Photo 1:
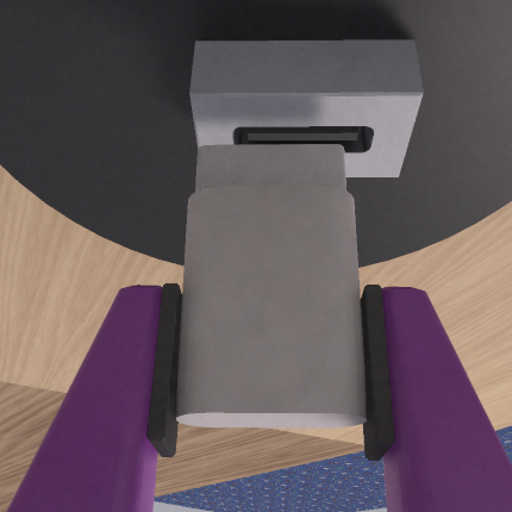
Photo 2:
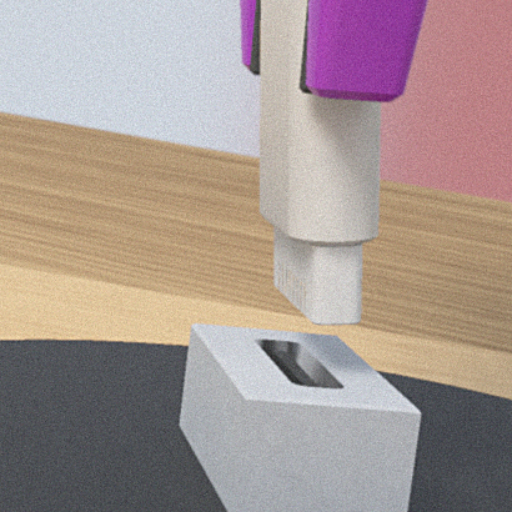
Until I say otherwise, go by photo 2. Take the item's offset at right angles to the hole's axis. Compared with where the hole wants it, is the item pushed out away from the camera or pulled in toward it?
Pushed out

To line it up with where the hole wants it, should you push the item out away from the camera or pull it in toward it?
Pull in

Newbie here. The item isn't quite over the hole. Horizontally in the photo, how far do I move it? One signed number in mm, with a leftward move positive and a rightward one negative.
+1 mm

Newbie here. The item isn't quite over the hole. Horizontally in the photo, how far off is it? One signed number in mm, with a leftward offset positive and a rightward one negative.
-1 mm

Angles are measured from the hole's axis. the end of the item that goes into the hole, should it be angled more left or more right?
left

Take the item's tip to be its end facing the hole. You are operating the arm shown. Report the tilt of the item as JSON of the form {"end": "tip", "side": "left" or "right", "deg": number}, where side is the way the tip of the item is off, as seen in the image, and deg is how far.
{"end": "tip", "side": "right", "deg": 7}

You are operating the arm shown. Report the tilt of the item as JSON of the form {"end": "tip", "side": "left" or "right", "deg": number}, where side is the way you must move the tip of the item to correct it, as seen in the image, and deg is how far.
{"end": "tip", "side": "left", "deg": 7}

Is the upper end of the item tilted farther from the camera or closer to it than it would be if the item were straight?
closer
